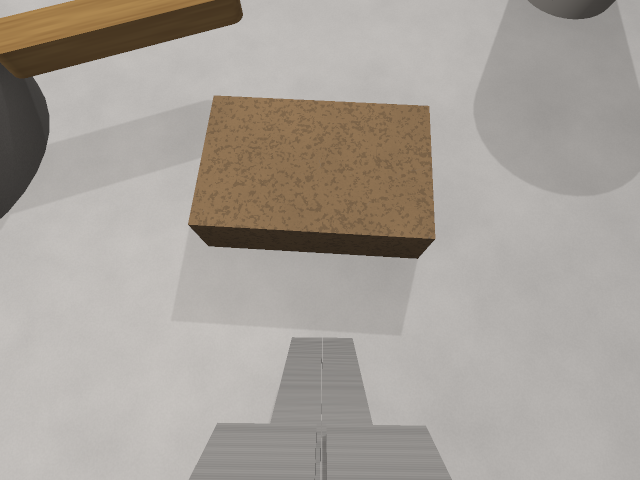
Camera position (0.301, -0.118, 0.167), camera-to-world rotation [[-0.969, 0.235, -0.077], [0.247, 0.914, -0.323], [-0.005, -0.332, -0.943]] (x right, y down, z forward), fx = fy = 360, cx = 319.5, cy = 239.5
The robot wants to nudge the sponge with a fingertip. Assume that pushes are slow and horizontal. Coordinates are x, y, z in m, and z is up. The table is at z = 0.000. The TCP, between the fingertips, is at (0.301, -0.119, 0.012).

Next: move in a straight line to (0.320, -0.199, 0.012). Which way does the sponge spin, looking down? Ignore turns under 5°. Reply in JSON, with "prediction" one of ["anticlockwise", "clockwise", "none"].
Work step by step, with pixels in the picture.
The push goes from (321, 363) to (242, 202).
In the picture, it goes mostly up.
The center of mass is at (316, 177).
The push's line passes left of the center of mass.
Pushing up, left of the center of mass, turns it clockwise.
Answer: {"prediction": "clockwise"}

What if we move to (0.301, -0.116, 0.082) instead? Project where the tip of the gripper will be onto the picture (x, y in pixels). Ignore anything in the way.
(325, 377)
